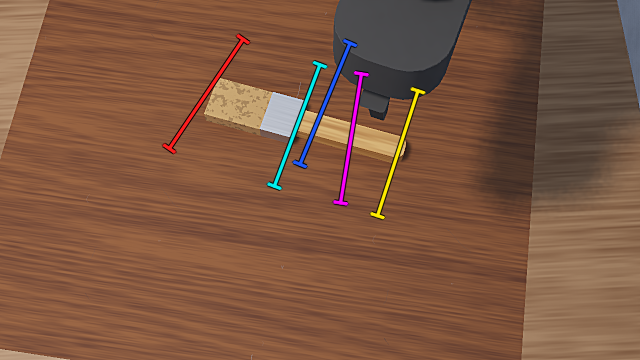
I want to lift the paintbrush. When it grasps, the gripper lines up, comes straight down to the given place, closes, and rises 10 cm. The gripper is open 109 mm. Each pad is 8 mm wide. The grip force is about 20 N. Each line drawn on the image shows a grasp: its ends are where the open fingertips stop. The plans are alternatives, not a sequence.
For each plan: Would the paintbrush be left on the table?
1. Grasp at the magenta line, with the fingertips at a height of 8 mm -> No.
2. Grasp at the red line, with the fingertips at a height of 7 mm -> Yes.
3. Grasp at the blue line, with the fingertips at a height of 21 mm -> Yes.
